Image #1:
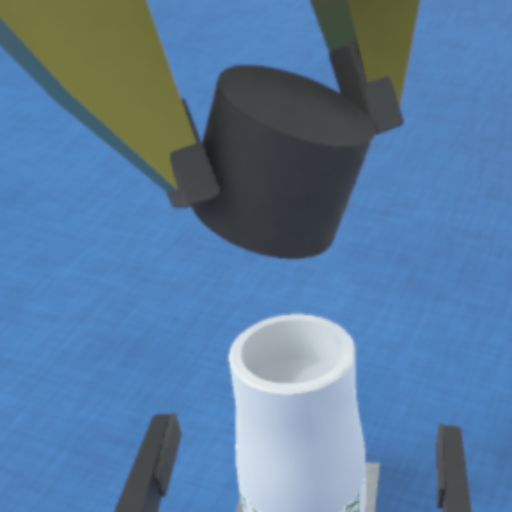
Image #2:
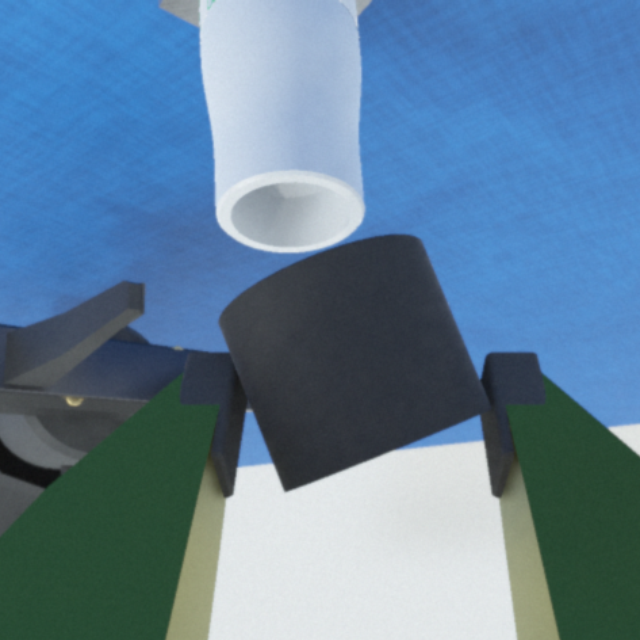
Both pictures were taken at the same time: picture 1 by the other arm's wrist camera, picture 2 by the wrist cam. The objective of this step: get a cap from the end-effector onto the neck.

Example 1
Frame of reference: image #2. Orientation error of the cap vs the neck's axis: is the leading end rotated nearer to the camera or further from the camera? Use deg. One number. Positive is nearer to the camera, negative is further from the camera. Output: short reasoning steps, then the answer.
If it were straight, the cap would be seen about 65° from end-on
It's seen about 76° from end-on
Its tail end leans 76 - 65 = 11° further from the camera, so its leading end points nearer to the camera
So: 11

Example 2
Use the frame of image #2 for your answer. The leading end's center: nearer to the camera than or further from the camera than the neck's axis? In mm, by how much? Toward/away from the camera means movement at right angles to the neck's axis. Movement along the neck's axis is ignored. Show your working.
Image #2: leading end at x=321, y=286, neck at x=291, y=217
Image #1: leading end at x=263, y=215, neck at x=292, y=350
Let g be the gap along the axis, d the offset away from image #2's camera, and s the offset to the right in image #2
s ≈ 4.4 mm
In image #2 it looks 10.5 mm out along the axis: 0.85 g + 0.52 d - 0.01 s = 10.5
In image #1 it looks 31.3 mm out along the axis: 0.78 g - 0.57 d + 0.25 s = 31.3
Solving: g = 24.4 mm, d = -19.6 mm
So: Nearer, 19.6 mm

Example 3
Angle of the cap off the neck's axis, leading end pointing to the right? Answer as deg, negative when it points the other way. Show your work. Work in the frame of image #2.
Leading end at x=321, y=286
20 mm back along its center line: x=369, y=404
If it were straight, that would be at x=330, y=409
The difference has a component of 40.0 px to the right
At about 6.57 px/mm, that's 40.0 / 6.57 = 6.1 mm
Its tail end leans asin(6.1 / 20) = 18° that way, so its leading end points to the left
So: -18

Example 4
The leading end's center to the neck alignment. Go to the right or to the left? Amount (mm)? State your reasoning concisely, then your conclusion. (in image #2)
Leading end at x=321, y=286, neck at x=291, y=217
Gap along the axis ≈ 24.3 mm
Pushed straight on, it lands at x=311, y=152
Its miss has a component of 24.2 px to the right
Scale that way ≈ 5.53 px/mm
Offset = 24.2 / 5.53 = 4.4 mm
So: Left, 4.4 mm
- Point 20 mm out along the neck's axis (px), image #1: x=286, y=277
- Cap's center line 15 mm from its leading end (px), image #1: x=281, y=157
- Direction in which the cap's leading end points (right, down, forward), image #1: [-0.35, 0.74, 0.58]
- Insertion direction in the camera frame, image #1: [0.00, 0.78, 0.63]
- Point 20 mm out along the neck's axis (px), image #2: x=297, y=312
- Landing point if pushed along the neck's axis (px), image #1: x=271, y=302
